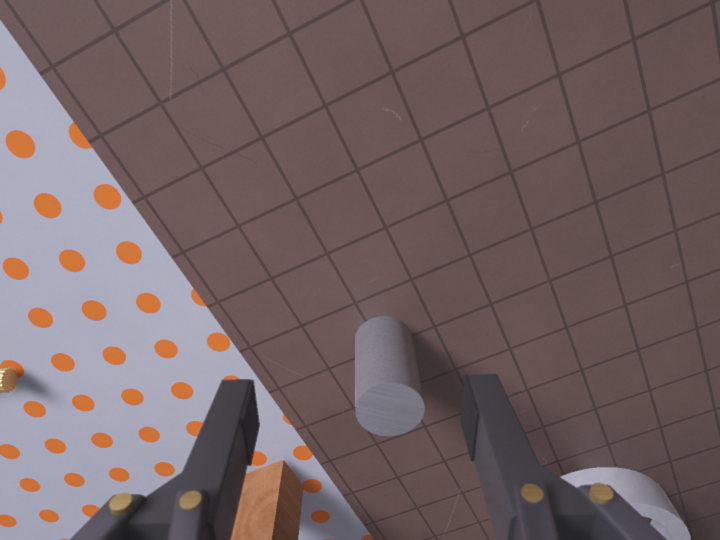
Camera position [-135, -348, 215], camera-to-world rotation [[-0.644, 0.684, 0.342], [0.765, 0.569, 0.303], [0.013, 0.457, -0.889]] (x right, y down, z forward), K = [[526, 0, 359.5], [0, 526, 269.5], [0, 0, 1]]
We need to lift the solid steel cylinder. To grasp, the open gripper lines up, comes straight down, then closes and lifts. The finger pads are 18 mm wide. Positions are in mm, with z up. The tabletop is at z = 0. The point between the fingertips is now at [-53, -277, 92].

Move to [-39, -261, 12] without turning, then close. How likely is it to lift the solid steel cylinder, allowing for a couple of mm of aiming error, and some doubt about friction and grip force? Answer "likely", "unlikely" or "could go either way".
unlikely
